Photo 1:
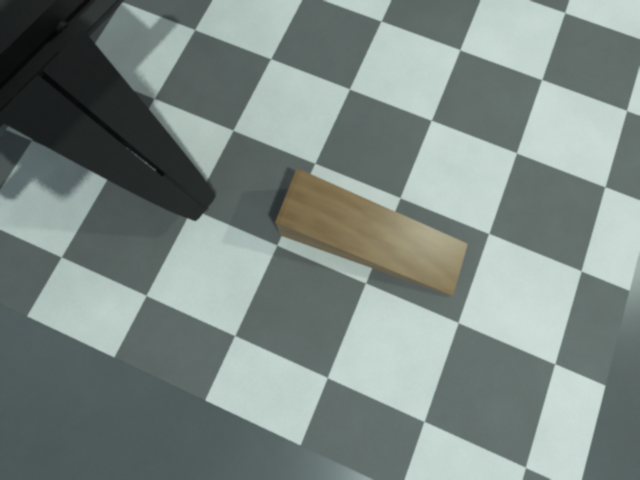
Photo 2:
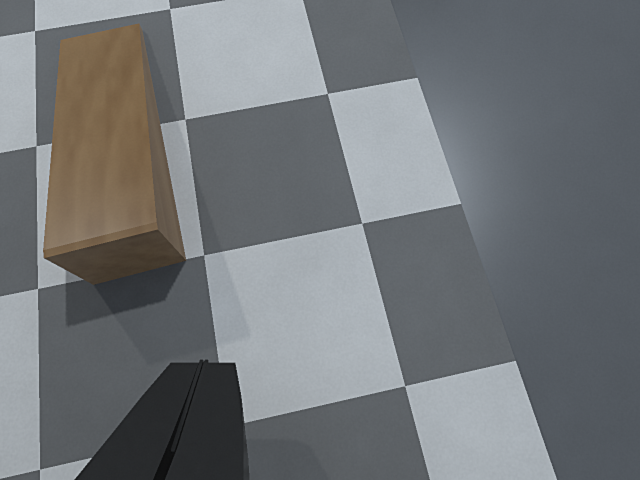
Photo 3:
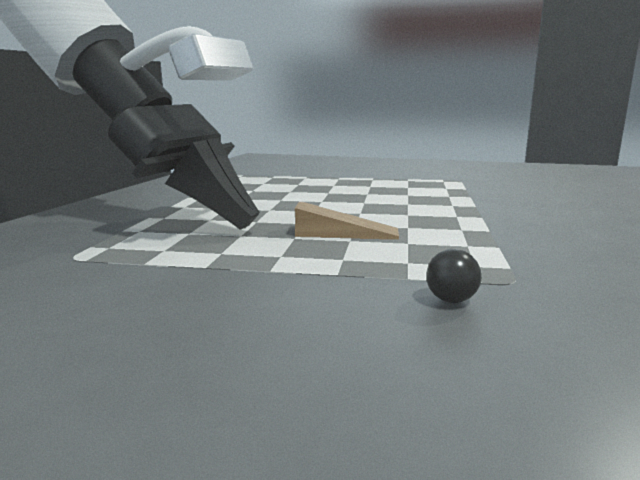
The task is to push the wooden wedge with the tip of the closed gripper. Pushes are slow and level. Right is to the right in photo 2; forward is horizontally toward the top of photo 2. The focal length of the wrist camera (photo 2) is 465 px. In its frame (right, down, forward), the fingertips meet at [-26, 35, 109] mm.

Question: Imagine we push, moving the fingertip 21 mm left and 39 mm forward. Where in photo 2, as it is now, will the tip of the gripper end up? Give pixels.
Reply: [139, 233]

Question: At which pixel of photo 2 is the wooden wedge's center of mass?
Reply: [113, 161]

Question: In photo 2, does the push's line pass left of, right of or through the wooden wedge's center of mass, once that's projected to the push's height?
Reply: Through it

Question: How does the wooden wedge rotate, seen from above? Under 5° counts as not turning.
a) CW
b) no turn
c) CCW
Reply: b
